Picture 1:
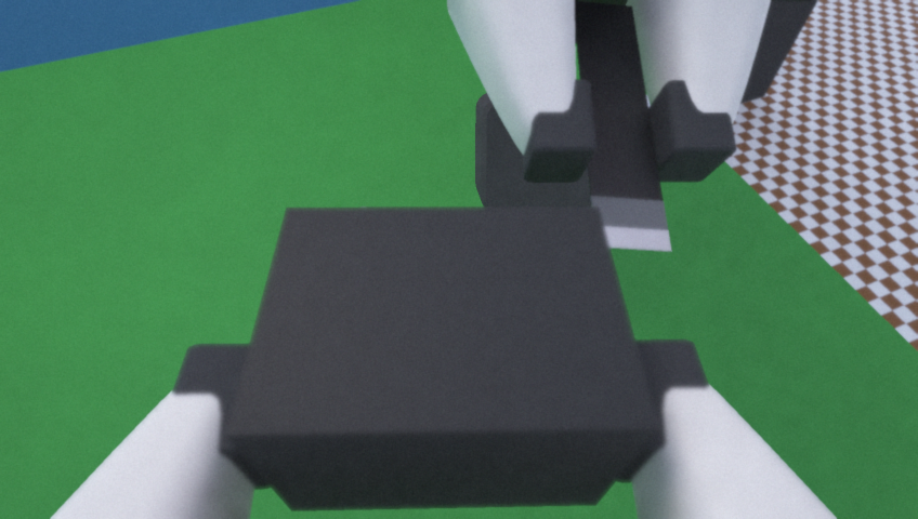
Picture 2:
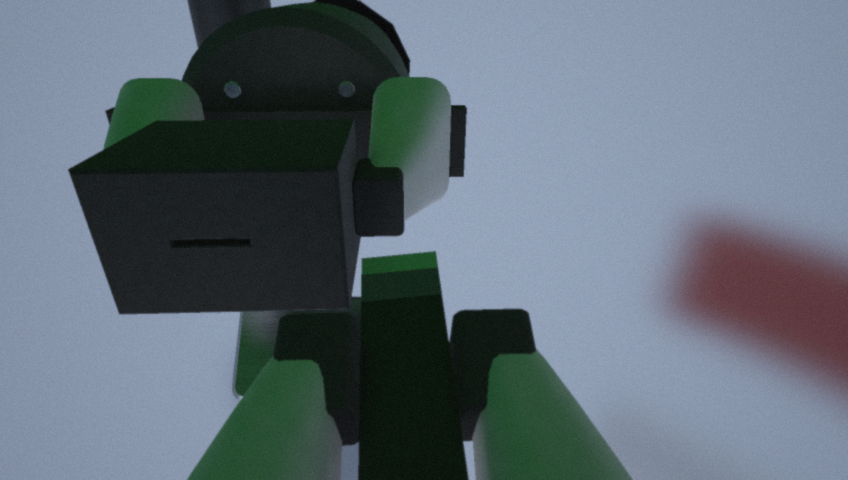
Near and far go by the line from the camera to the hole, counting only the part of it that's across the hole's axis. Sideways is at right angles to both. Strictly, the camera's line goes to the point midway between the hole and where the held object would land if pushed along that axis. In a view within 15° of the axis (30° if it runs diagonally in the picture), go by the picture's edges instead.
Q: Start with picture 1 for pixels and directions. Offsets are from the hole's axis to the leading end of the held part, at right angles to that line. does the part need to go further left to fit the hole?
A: yes
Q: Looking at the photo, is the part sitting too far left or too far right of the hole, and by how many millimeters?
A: Too far right, 33.6 mm
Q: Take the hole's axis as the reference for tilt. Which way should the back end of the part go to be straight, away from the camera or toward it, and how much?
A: Away from the camera, 15 degrees.
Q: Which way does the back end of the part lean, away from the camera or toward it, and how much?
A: Toward the camera, 15 degrees.
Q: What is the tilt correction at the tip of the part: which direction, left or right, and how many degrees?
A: Right, 6°
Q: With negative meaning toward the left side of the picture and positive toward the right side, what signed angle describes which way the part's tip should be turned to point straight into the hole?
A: +6°
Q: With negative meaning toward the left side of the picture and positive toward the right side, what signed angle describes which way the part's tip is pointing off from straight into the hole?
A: -6°
